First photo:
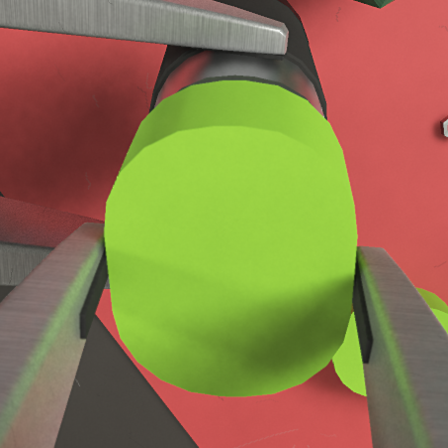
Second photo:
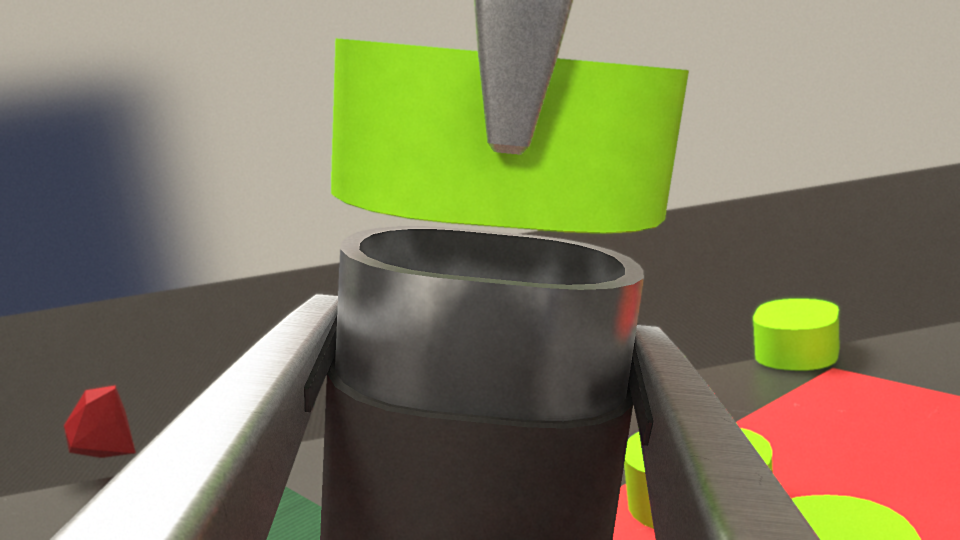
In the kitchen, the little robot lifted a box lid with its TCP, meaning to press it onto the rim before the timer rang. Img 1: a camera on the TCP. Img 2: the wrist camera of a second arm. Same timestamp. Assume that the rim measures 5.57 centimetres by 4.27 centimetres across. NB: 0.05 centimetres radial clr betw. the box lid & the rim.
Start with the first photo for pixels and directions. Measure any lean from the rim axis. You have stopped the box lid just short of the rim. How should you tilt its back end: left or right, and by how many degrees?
Right, 2.0°

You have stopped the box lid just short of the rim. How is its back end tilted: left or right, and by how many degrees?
Left, 2.0°

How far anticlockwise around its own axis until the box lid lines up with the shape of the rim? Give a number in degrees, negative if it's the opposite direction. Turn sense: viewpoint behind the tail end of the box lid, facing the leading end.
-4.8

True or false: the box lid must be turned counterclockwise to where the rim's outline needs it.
False

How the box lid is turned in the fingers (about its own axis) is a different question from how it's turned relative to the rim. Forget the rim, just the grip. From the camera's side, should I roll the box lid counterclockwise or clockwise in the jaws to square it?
clockwise

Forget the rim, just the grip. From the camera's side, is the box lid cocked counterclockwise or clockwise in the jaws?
counterclockwise

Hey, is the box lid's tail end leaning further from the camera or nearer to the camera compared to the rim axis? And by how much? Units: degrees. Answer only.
nearer, 0.1 deg
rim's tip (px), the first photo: (235, 193)
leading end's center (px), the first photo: (235, 213)
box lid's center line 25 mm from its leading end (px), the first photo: (230, 273)
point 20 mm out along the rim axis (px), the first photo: (234, 235)
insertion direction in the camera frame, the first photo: [0.01, -0.50, 0.87]
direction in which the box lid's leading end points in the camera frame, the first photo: [0.05, -0.49, 0.87]
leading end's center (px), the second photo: (496, 199)
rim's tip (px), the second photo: (492, 253)
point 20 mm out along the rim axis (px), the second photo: (502, 145)
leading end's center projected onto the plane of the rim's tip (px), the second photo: (491, 253)
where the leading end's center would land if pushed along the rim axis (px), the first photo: (235, 192)

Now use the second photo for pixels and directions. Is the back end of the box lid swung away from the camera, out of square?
No

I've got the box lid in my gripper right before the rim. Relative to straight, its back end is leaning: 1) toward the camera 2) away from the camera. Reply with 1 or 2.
1
